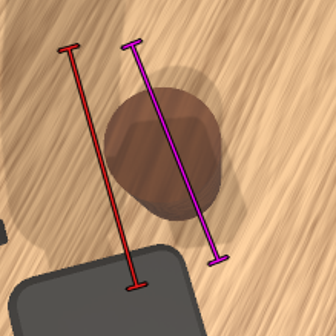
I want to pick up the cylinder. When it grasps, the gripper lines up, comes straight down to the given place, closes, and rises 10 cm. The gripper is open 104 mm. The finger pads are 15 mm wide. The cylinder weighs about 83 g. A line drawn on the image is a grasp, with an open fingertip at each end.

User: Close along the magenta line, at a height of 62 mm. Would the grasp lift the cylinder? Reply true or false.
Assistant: true
